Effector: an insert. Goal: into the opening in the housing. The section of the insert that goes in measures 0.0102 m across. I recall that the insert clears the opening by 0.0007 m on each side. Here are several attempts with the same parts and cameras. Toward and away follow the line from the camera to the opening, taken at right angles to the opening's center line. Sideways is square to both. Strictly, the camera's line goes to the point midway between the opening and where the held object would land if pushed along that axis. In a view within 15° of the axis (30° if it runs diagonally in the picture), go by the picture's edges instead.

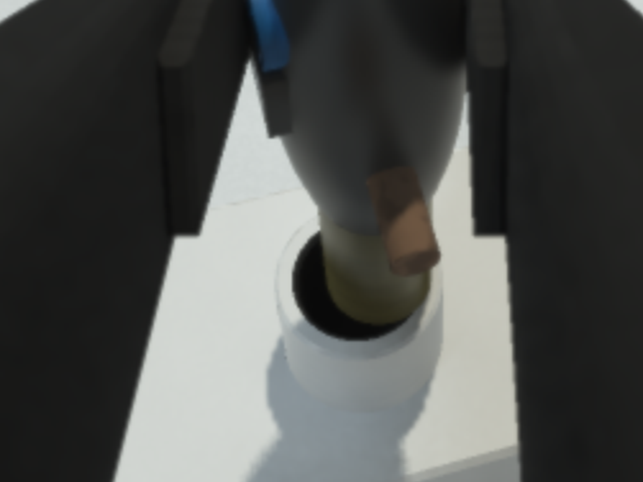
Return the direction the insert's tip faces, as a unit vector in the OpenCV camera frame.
[0.00, 0.63, 0.78]

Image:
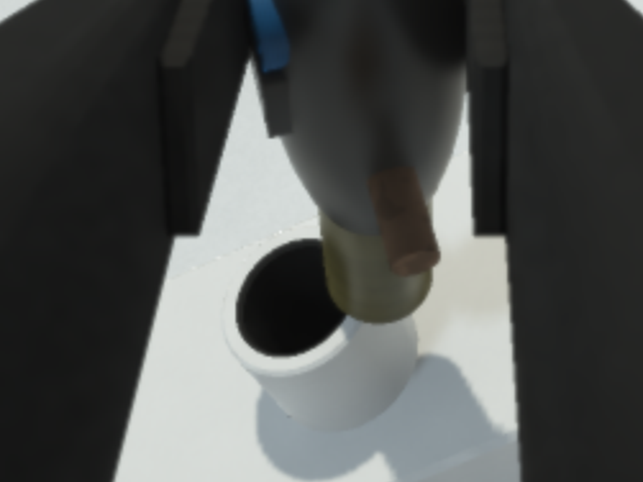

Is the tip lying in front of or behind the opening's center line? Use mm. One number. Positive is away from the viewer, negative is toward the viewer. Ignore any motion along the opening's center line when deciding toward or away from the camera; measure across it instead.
-6

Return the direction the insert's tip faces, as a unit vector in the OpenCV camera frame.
[0.00, 0.63, 0.78]

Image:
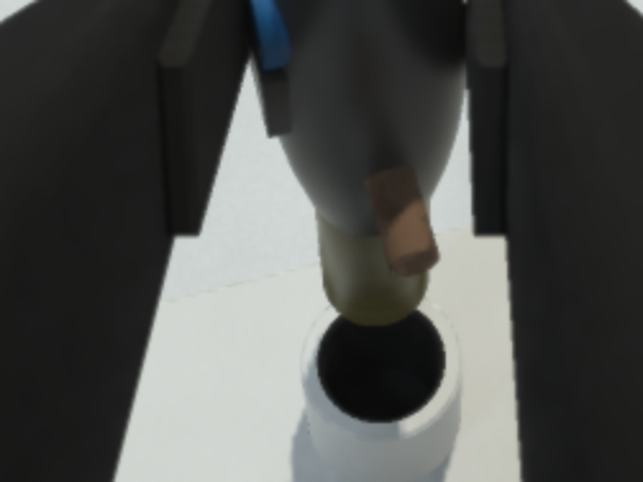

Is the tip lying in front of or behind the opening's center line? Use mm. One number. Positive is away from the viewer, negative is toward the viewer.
4

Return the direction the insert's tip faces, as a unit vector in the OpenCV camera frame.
[-0.01, 0.63, 0.77]

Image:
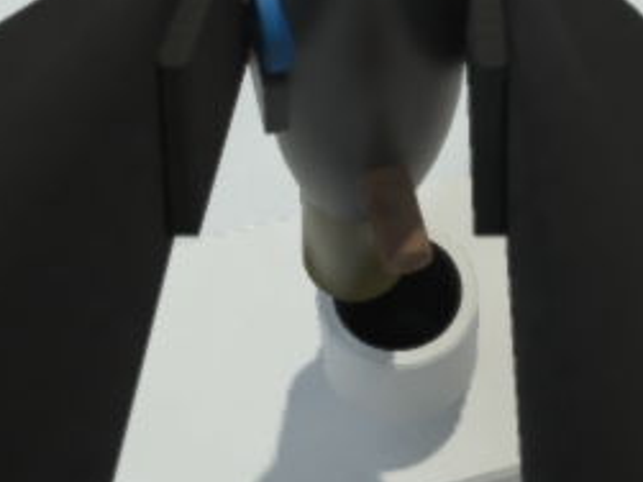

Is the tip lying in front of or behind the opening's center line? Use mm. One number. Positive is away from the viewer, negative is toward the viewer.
2

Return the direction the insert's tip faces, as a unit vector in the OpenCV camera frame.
[-0.06, 0.58, 0.81]

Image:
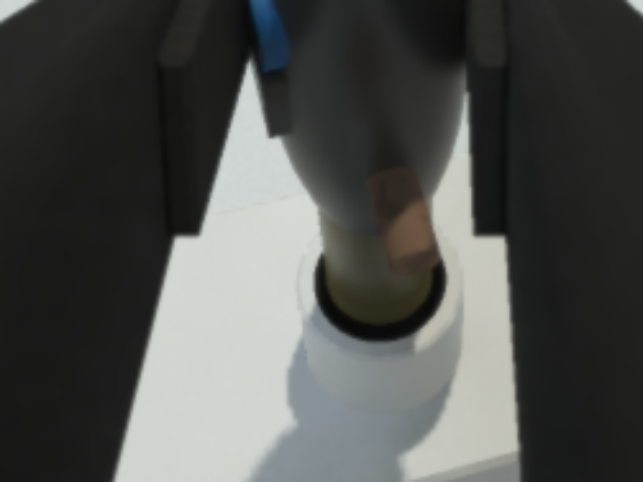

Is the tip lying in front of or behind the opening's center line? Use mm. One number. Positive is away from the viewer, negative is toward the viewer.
0

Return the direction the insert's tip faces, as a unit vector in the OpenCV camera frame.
[0.00, 0.63, 0.78]

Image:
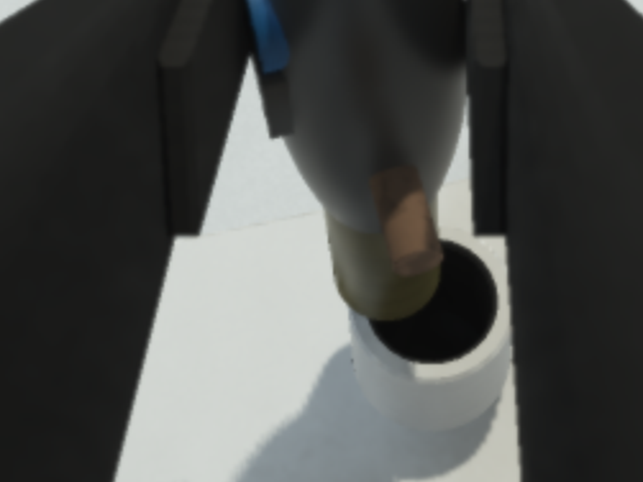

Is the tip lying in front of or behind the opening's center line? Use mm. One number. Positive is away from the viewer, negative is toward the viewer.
2

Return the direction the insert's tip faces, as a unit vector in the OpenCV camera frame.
[0.02, 0.62, 0.78]
